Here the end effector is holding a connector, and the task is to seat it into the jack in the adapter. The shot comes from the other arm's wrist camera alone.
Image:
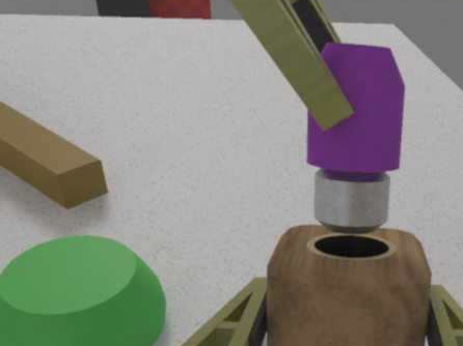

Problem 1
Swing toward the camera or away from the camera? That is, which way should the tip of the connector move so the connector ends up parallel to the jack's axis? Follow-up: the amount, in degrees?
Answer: Away, 1°
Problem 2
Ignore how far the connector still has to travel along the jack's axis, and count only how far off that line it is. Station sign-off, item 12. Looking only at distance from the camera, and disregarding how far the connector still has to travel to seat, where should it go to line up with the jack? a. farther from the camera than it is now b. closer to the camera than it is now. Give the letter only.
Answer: a
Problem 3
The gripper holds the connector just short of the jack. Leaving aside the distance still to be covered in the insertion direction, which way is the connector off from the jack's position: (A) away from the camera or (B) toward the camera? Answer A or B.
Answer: B
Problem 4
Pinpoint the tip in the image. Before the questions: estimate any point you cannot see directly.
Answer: [350, 227]
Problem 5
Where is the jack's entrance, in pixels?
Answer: [351, 246]
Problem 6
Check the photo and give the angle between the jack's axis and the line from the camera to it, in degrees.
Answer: 72°
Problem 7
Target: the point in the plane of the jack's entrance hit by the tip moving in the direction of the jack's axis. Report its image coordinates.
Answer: [349, 247]
